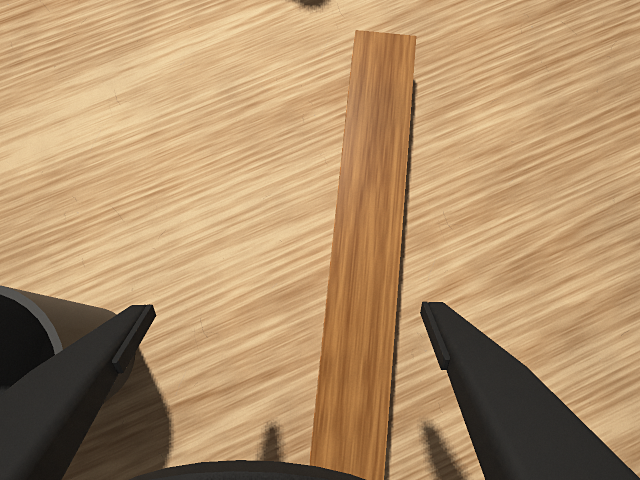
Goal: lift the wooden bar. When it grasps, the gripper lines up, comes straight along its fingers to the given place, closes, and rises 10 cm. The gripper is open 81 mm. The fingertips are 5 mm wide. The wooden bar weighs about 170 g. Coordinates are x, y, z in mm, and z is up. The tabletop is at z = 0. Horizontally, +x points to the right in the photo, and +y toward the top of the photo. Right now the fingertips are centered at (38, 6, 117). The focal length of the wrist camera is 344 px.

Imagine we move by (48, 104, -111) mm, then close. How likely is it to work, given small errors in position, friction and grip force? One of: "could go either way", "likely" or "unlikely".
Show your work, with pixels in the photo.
Open fingertips: (316, 144) and (437, 143)
Their height above the table: 6 mm
Way in: clear.
The fingers overlap it by 31 mm from their tips.
Width at the pads: 41 mm
Once gripped, the pads press on it about 10° from head-on.
Weight: about 170 g
Center of mass: (364, 237)
The pads can hold that.
Answer: likely

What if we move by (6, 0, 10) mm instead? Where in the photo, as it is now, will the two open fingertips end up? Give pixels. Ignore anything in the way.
(158, 310) and (452, 308)
